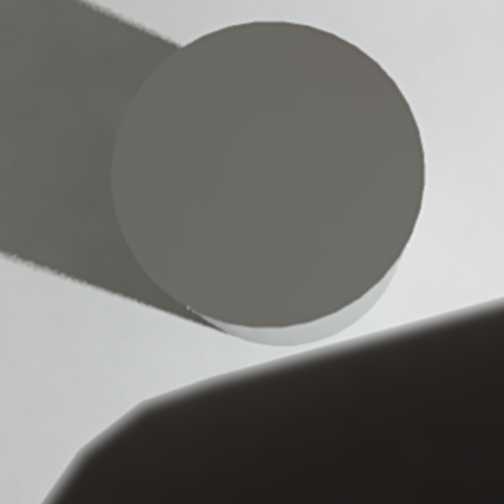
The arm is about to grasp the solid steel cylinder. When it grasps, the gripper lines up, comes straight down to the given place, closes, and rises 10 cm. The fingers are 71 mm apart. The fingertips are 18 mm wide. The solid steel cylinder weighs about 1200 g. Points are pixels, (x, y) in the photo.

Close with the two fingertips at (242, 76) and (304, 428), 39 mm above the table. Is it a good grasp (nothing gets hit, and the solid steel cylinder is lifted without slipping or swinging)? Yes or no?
No
